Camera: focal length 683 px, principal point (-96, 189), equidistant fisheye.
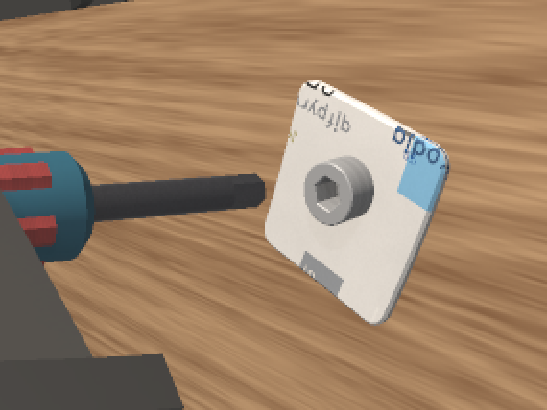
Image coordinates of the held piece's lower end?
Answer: (258, 190)

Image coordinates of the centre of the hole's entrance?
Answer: (326, 194)

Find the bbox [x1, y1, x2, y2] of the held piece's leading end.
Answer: [250, 176, 265, 203]

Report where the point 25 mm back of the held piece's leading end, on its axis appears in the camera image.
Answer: (173, 197)

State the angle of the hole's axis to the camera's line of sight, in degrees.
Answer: 38

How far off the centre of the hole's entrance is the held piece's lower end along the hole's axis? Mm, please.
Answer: 20 mm

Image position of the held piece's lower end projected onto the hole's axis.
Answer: (278, 209)

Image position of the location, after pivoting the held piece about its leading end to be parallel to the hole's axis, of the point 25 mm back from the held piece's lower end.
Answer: (184, 209)

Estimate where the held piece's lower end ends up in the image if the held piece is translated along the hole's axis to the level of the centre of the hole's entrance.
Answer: (307, 177)

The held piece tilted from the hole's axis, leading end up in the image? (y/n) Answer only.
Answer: No

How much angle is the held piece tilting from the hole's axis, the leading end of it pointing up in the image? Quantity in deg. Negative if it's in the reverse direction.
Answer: -8

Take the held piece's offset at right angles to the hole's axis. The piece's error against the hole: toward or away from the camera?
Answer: Away

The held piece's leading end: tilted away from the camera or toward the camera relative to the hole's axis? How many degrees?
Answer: 8° toward
